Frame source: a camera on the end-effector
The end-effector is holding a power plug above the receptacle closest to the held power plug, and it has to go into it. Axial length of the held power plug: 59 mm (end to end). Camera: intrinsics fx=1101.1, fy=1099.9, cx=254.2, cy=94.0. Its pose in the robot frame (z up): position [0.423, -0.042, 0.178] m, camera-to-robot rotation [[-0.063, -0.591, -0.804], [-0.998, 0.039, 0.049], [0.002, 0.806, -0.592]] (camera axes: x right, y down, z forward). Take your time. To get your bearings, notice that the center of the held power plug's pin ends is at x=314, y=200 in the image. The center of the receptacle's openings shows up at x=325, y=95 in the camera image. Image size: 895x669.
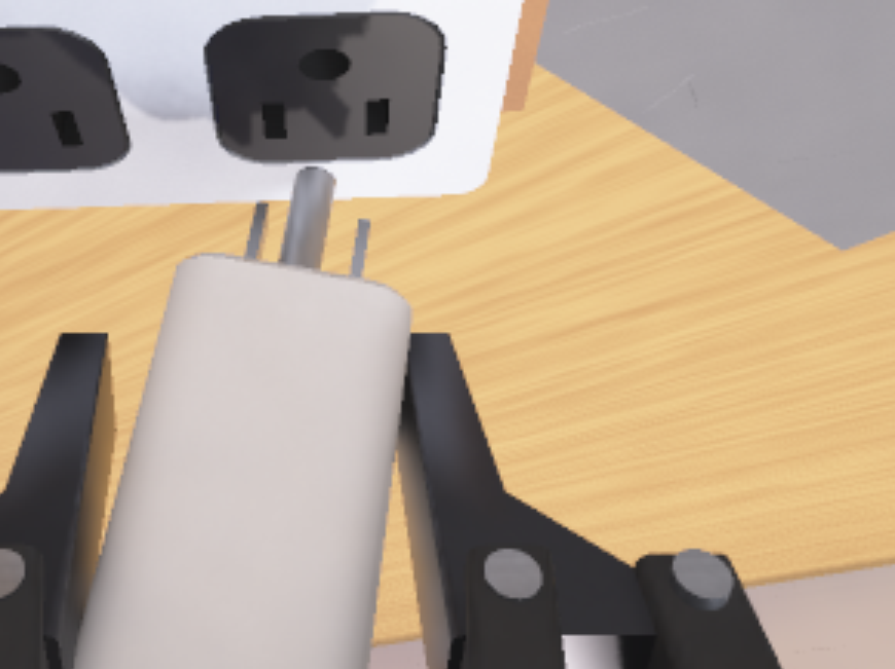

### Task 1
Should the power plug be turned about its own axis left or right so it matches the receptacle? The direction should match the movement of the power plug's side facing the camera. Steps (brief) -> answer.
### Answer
Across its tip, its midline runs from x=257, y=190 to x=372, y=210
Matched to the receptacle, that would run from x=257, y=192 to x=372, y=208
So it's rolled about 4° right
Final answer: Left

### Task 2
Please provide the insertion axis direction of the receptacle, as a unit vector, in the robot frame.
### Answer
[0.00, 0.00, -1.00]

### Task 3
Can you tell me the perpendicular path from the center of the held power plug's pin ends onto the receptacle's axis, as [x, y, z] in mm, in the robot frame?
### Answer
[8.8, -1.8, 0.0]

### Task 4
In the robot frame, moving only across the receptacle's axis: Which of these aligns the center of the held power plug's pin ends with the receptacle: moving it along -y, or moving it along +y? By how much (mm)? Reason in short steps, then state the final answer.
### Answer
Move right ≈ 1.9 mm, along [0.01, -1.00, 0.00]
Move to the far side ≈ -8.7 mm, along [-1.00, -0.01, 0.00]
y: 1.9 × -1.0 + -8.7 × -0.01 = -1.8 mm
Final answer: -y, 1.8 mm

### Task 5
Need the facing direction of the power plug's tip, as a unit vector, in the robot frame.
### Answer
[0.00, -0.20, -0.98]

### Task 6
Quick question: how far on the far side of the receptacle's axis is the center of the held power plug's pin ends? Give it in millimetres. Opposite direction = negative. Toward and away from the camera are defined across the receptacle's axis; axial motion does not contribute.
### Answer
8.7

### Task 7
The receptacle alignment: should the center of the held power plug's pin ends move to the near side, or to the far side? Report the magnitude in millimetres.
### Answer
Near side, 8.7 mm

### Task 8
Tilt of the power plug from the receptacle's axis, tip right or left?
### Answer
Right

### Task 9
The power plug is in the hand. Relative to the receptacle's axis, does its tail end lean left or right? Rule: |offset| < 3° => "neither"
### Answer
Left

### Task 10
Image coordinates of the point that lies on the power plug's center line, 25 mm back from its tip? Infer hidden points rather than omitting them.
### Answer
x=276, y=396

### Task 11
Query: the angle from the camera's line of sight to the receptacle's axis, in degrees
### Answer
54°

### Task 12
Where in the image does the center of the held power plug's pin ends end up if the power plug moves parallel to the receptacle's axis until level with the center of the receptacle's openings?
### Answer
x=312, y=136
